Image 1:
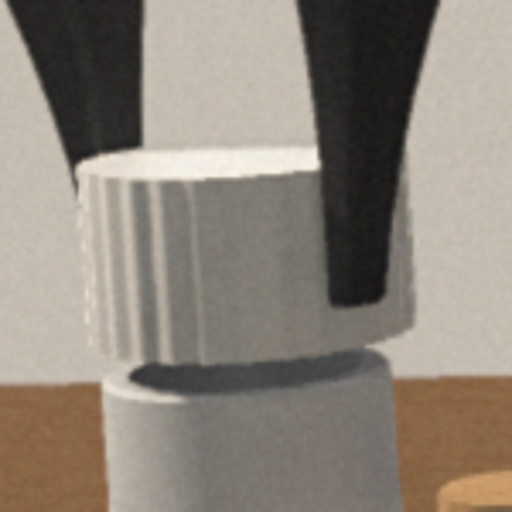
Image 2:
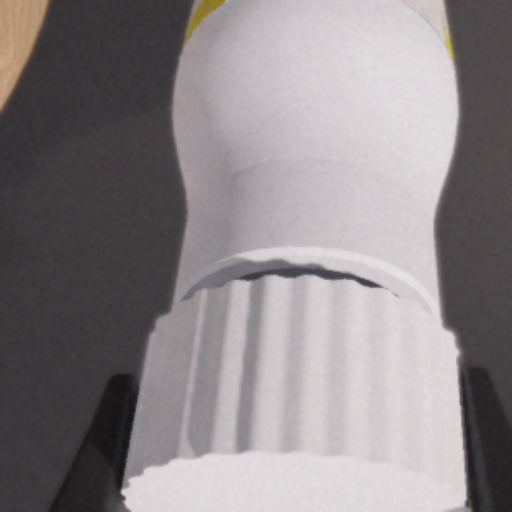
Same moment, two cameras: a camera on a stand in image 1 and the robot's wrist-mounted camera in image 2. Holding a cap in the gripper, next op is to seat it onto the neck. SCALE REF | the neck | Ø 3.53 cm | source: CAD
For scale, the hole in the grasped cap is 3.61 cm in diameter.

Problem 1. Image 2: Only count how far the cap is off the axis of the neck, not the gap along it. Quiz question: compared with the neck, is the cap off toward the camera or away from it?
Away from it
